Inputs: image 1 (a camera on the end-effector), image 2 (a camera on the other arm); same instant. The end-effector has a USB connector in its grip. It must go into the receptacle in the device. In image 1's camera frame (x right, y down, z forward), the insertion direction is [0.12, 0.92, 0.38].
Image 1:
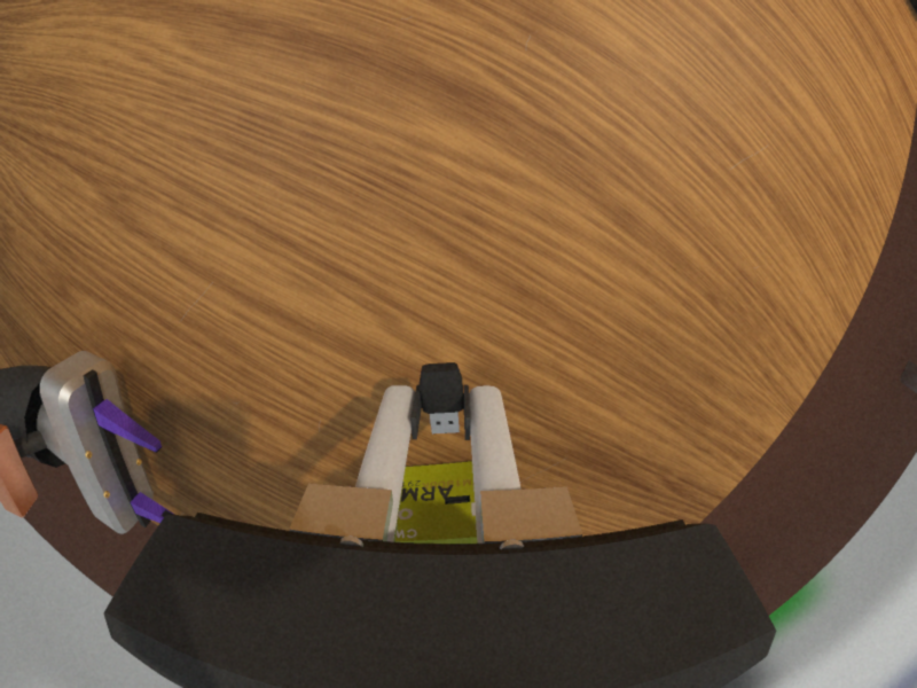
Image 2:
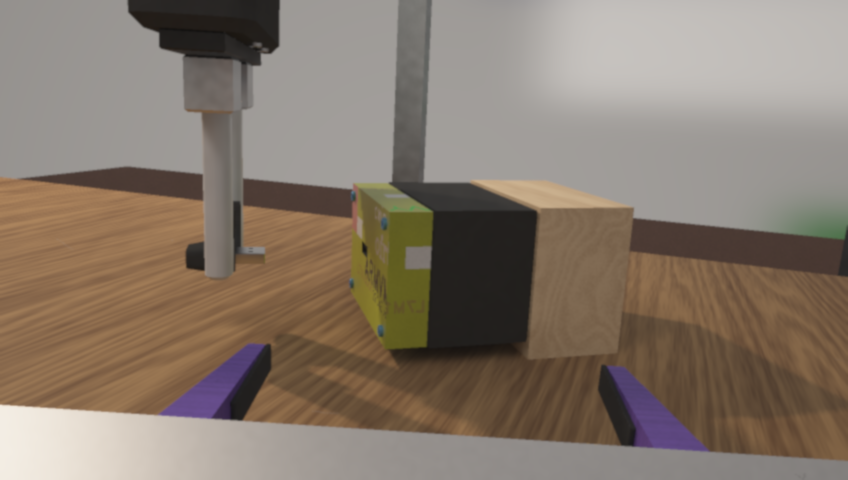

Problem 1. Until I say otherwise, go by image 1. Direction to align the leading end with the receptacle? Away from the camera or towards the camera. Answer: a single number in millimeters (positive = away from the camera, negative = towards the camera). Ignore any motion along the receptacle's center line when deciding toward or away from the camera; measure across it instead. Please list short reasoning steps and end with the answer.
Image 1: leading end at [445, 430], receptacle at [457, 499]
Image 2: leading end at [264, 255], receptacle at [364, 249]
Let g be the gap along the axis, d the offset away from image 1's camera, and s the offset to the right in image 1
s ≈ 0.1 mm
In image 1 it looks 30.6 mm out along the axis: 0.69 g + 0.72 d = 30.6
In image 2 it looks 41.9 mm out along the axis: 0.98 g + 0.02 d + 0.19 s = 41.9
Solving: g = 42.7 mm, d = 1.6 mm
=> -1.6
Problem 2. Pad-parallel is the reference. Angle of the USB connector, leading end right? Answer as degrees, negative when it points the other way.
4
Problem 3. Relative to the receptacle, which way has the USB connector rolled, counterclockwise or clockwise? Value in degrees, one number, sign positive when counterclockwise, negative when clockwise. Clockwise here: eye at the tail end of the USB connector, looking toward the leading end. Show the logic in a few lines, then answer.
Across its leading end, its midline runs from [432, 431] to [459, 429]
Matched to the receptacle, that would run from [432, 431] to [459, 429]
So it's rolled about 0°
=> 0
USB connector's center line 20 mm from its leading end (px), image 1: [441, 390]
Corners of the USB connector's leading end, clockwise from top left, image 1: [432, 428], [459, 426], [459, 432], [431, 434]
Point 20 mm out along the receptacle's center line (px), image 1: [452, 470]
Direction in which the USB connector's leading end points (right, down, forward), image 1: [0.07, 0.92, 0.38]
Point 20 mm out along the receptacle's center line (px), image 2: [318, 250]
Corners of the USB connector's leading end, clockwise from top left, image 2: [264, 246], [264, 256], [264, 263], [264, 253]
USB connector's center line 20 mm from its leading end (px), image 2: [215, 255]
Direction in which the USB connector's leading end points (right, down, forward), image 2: [0.97, -0.01, 0.23]
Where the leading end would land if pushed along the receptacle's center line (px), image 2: [364, 252]
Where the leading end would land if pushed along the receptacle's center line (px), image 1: [457, 497]
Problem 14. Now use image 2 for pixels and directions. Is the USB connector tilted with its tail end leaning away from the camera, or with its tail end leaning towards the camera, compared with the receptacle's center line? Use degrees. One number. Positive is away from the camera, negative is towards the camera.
3
